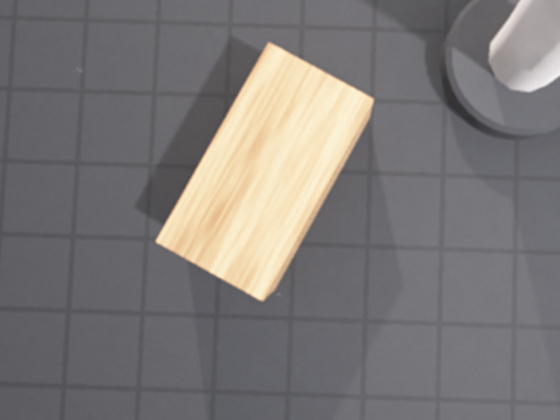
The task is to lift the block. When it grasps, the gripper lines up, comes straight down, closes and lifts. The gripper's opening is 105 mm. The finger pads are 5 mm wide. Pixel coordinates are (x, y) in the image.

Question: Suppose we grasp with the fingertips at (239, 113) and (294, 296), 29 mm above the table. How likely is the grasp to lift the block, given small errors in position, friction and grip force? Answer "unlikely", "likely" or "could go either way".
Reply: could go either way
